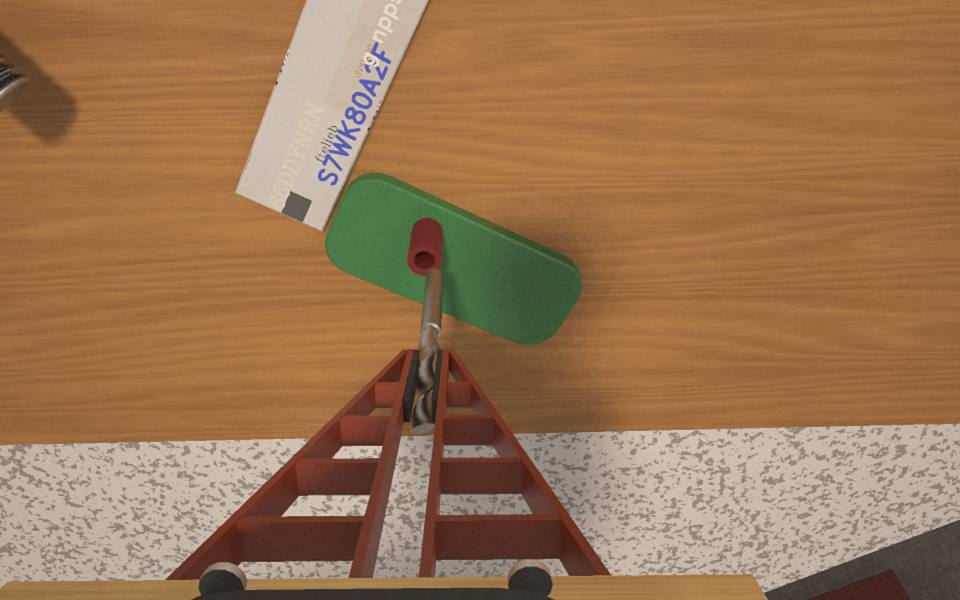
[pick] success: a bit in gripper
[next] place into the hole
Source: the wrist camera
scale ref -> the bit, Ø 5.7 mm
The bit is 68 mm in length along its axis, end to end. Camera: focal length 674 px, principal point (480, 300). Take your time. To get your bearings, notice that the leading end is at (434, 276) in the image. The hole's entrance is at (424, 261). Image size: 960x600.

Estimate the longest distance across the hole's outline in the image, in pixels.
21 px
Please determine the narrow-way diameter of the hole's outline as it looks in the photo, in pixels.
18 px
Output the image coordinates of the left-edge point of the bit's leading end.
(427, 275)
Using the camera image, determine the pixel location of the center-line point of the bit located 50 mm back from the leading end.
(426, 377)
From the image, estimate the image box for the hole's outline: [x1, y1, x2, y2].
[413, 252, 434, 270]
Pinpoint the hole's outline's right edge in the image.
(434, 262)
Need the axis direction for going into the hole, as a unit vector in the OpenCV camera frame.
[-0.02, -0.53, 0.85]
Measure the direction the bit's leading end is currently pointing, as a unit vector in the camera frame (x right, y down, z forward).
[-0.02, -0.53, 0.85]
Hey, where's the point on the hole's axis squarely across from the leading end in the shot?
(422, 274)
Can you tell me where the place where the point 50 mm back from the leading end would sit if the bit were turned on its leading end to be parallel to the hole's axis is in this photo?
(426, 377)
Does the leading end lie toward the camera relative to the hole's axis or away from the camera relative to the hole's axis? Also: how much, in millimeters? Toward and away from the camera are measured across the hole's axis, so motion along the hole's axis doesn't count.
Away, 0.1 mm
